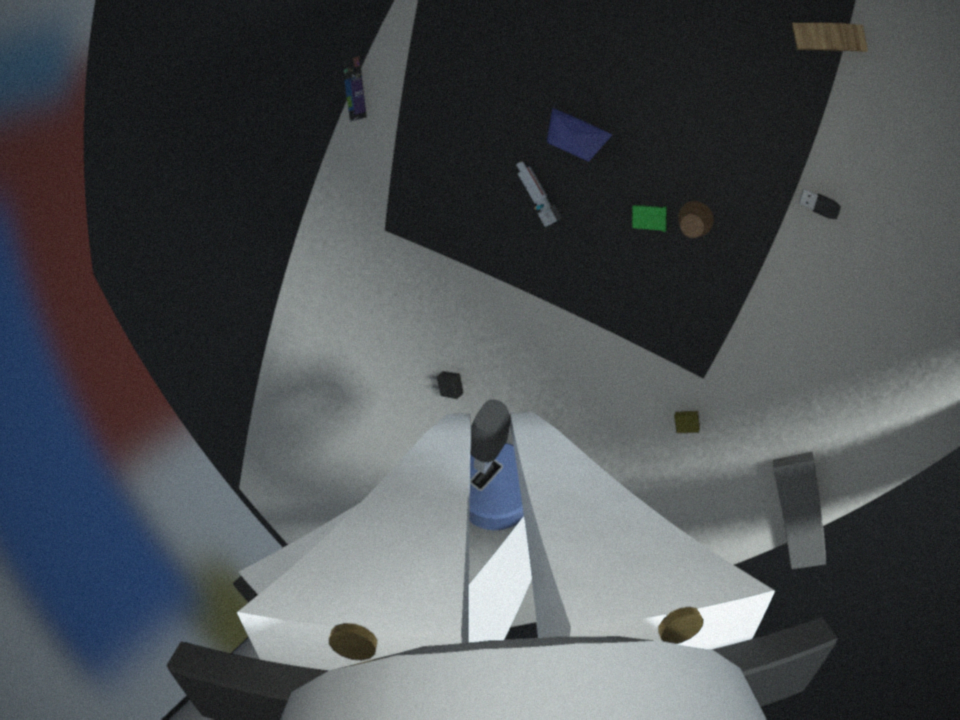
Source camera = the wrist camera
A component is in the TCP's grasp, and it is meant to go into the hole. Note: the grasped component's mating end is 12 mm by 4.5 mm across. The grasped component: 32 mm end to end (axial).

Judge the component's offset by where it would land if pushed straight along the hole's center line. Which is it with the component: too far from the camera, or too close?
Too far from the camera, 1.3 mm.
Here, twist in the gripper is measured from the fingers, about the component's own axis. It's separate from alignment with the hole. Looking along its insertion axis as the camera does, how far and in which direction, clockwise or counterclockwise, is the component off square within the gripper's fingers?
It's 31° clockwise off square in the fingers.
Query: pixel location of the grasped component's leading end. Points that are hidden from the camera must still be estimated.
(487, 458)
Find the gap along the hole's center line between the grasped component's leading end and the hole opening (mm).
11.4 mm
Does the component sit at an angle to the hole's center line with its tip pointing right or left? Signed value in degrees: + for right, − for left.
-3
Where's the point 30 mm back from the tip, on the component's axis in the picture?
(490, 417)
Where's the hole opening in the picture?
(486, 474)
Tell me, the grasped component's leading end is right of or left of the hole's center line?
Right
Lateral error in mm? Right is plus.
0.7 mm
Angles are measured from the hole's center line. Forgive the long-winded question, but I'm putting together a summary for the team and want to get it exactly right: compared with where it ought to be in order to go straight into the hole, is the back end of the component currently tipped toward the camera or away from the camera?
Toward
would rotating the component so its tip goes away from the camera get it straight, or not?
no
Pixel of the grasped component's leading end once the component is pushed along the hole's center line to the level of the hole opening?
(488, 470)
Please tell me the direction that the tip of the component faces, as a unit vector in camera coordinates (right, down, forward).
[-0.02, 0.59, 0.80]
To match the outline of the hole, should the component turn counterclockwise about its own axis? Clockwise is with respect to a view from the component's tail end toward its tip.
No
